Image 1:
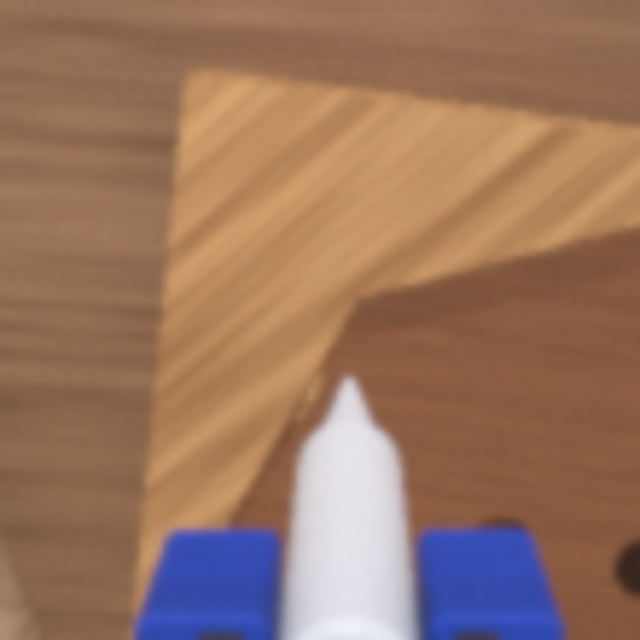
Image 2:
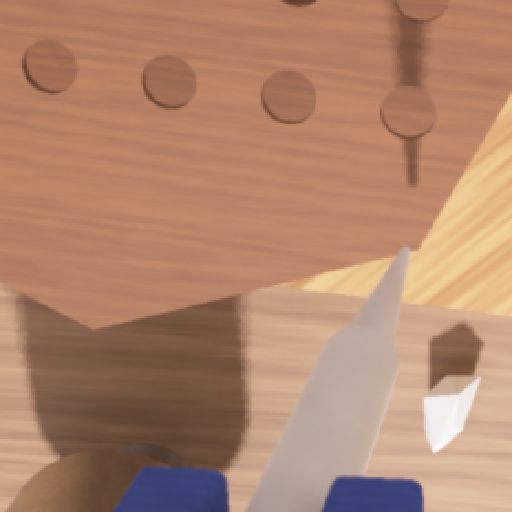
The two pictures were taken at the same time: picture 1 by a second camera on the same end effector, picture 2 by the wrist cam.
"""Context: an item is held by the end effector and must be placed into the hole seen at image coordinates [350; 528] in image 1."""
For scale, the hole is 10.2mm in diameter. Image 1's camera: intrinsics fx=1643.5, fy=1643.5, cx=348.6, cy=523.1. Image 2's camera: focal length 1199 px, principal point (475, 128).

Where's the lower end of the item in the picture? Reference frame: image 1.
(349, 384)
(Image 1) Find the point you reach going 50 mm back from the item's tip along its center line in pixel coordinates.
(349, 486)
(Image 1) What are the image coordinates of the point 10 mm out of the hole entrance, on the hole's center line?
(347, 549)
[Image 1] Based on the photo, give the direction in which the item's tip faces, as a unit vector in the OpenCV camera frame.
[0.00, -0.30, 0.95]
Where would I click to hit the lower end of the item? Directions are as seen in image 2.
(405, 250)
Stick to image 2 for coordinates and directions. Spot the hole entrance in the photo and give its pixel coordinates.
(408, 112)
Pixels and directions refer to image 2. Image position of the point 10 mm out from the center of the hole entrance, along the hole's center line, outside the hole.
(402, 128)
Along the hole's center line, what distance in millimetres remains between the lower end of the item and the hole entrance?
8.8 mm
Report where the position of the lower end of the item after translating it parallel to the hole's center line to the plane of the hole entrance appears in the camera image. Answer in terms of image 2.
(410, 232)
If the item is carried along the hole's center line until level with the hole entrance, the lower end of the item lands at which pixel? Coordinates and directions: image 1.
(352, 372)
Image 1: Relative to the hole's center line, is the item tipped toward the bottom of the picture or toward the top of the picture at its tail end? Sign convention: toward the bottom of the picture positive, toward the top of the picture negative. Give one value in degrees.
+1
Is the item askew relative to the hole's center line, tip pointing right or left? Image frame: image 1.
left
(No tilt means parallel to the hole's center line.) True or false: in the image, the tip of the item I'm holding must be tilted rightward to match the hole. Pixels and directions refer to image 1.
True
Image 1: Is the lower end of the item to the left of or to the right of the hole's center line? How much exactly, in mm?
right, 0.2 mm
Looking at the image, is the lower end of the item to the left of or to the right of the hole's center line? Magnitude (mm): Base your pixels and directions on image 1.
right, 0.2 mm
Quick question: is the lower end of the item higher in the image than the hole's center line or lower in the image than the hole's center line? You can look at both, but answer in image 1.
higher
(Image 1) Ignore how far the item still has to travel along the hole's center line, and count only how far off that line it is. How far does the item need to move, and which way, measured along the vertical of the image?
23.3 mm toward the bottom
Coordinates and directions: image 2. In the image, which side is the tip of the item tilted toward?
Right
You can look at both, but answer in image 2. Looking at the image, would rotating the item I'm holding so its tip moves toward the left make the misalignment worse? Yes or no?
No
